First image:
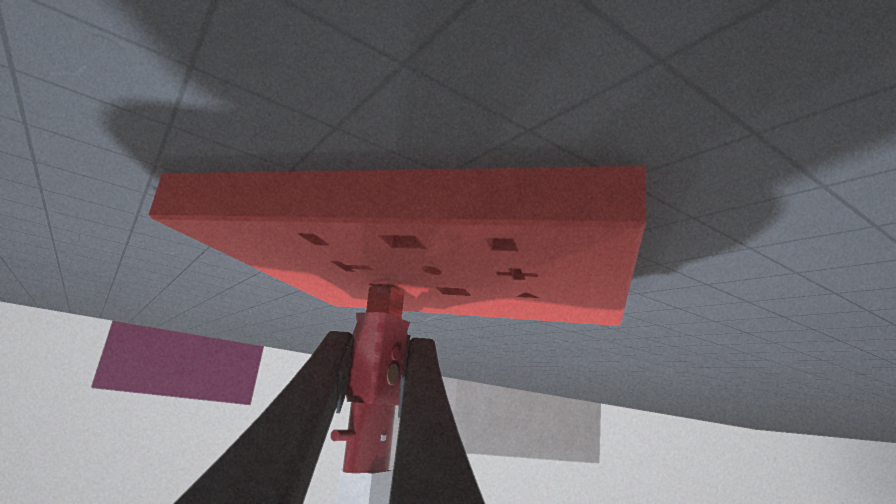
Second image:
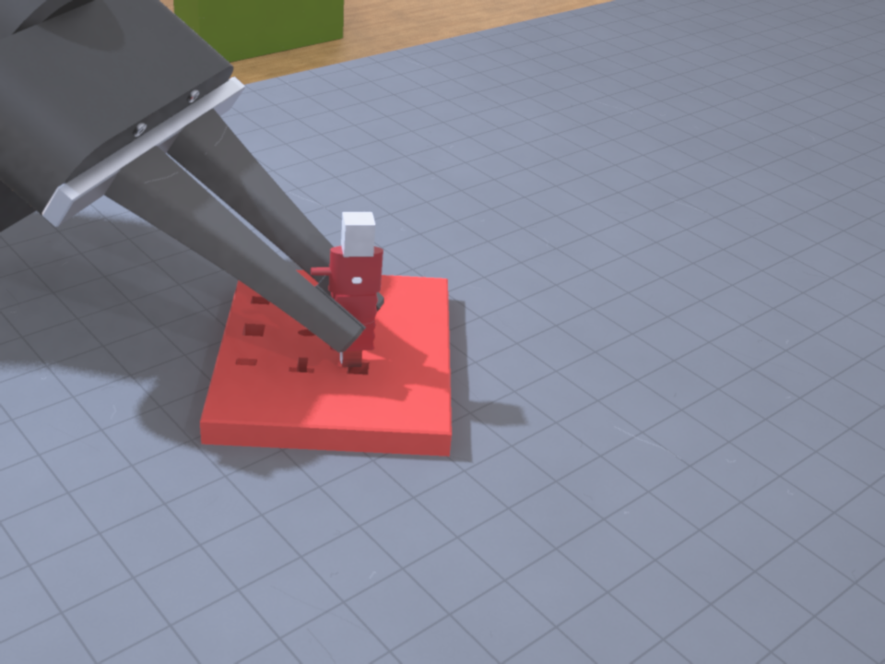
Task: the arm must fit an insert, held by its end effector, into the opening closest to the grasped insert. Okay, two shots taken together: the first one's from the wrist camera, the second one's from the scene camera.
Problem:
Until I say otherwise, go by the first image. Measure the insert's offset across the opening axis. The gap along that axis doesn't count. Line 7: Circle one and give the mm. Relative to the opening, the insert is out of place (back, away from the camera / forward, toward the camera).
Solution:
Forward, toward the camera, 3 mm
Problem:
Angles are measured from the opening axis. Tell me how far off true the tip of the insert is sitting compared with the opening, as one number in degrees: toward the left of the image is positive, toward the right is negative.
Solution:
3°
